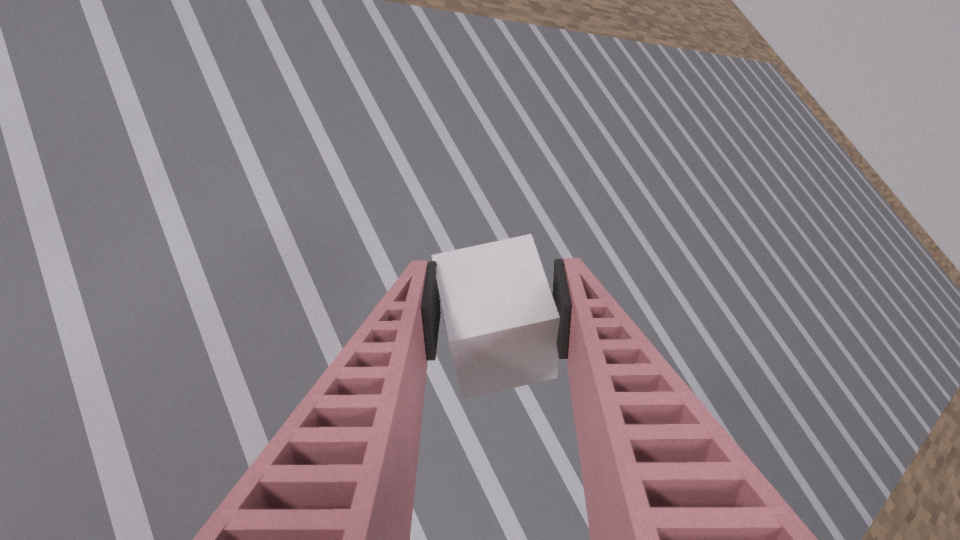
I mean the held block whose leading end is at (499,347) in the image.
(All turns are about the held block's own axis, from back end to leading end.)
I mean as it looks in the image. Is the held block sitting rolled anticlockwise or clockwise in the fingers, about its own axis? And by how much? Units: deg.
11.7° anticlockwise
